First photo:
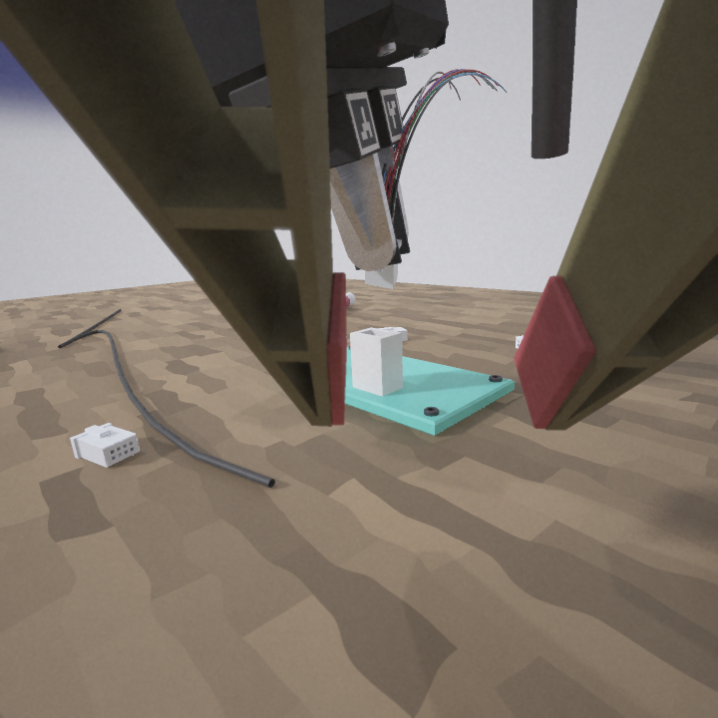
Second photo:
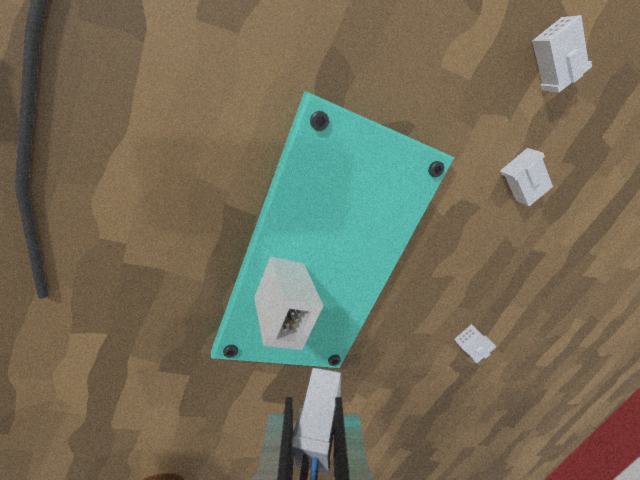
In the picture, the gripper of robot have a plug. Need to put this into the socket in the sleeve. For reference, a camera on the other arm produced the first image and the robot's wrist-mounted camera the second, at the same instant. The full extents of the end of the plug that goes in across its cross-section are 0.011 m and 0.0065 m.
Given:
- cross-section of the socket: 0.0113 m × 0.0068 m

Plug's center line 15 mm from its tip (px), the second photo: (313, 449)
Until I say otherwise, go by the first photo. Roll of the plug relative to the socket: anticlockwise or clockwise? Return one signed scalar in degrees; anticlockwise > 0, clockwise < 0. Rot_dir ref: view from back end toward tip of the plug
+26
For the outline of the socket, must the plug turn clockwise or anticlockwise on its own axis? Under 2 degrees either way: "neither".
Clockwise
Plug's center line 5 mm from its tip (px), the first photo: (381, 271)
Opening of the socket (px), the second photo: (293, 325)
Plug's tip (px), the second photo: (327, 381)
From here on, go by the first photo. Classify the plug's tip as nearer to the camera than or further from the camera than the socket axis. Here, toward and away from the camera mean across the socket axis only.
Further
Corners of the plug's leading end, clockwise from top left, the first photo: (370, 274), (397, 279), (392, 289), (365, 284)
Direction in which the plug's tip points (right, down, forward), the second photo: [0.21, -0.65, 0.74]
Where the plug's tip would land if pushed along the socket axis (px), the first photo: (382, 330)
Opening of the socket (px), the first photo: (375, 332)
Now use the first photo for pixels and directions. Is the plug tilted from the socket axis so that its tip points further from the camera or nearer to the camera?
Further
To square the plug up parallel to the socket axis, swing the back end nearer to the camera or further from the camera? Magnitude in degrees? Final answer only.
Further, 31 degrees
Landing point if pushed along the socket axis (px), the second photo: (307, 327)
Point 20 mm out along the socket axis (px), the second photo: (311, 383)
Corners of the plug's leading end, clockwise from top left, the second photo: (313, 367), (340, 371), (340, 394), (315, 389)
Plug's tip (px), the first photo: (381, 282)
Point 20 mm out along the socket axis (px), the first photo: (373, 281)
